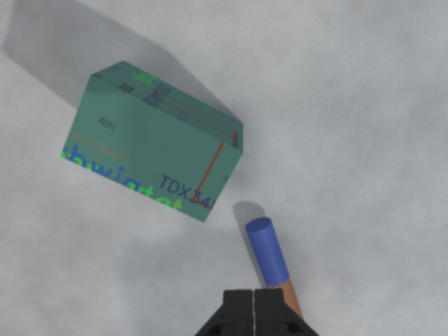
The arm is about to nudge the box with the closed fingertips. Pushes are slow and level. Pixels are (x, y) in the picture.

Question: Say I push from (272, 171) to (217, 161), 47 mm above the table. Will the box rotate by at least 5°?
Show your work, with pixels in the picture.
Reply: In the picture, it goes mostly left.
The center of mass is at (161, 137). Projected to the push's height, it's at (153, 151).
The push's line passes through the center of mass.
Pushing left, through the center of mass, slides it with almost no turn.
Answer: No.
